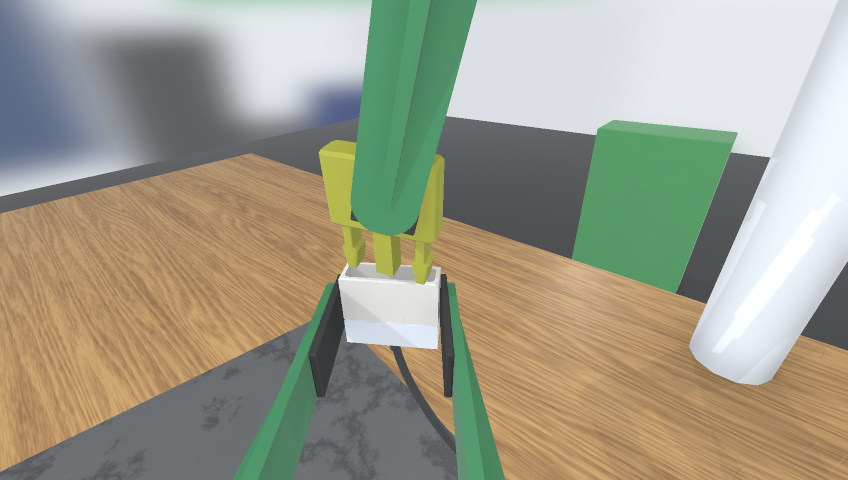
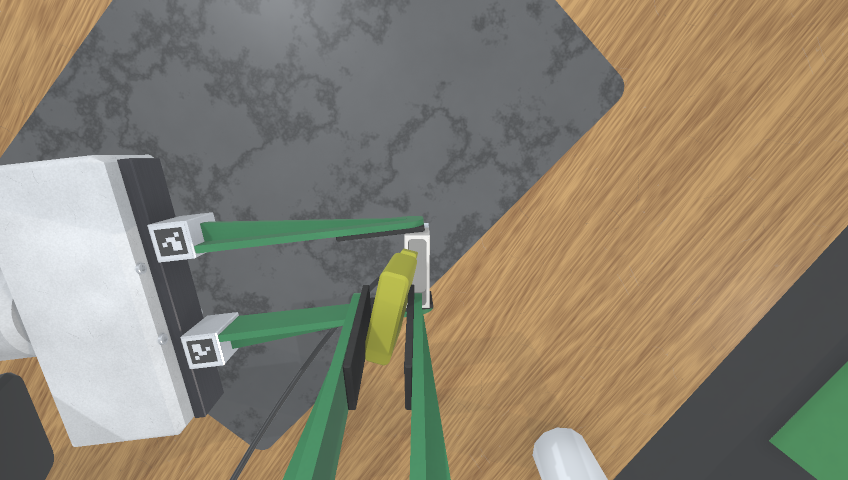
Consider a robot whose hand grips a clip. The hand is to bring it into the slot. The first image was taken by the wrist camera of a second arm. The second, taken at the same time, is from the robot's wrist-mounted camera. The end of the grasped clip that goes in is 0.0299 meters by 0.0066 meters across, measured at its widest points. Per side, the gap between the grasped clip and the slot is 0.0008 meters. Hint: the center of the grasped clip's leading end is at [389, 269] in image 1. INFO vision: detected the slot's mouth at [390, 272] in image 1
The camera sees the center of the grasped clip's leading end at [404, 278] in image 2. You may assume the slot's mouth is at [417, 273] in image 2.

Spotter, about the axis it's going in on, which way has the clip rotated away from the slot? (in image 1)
Clockwise

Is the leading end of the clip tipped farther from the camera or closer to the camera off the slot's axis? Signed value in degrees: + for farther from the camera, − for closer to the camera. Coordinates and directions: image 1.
7

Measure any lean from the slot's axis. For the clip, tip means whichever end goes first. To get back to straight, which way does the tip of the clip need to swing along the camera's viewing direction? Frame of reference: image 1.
Toward the camera

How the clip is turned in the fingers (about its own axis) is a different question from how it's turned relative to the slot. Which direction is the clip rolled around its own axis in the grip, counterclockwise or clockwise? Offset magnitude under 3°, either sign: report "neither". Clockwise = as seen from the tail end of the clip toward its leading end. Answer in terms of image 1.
Clockwise

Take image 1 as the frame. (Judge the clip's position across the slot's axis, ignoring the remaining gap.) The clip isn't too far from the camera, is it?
No, it isn't.

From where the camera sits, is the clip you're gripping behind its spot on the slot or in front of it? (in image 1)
In front
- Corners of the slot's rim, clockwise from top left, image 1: [350, 263], [436, 268], [434, 282], [343, 276]
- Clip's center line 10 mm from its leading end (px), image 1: [387, 244]
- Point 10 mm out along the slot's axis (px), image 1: [389, 247]
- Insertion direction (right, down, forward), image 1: [0.00, 0.87, 0.49]
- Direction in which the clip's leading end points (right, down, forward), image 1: [0.00, 0.81, 0.59]
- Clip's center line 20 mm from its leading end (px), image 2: [395, 296]
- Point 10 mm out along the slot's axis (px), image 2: [417, 280]
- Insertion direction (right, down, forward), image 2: [-0.01, -0.23, 0.97]
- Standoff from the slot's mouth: 5 mm
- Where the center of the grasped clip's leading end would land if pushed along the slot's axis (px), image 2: [404, 274]
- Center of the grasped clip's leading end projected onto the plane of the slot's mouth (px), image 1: [389, 282]
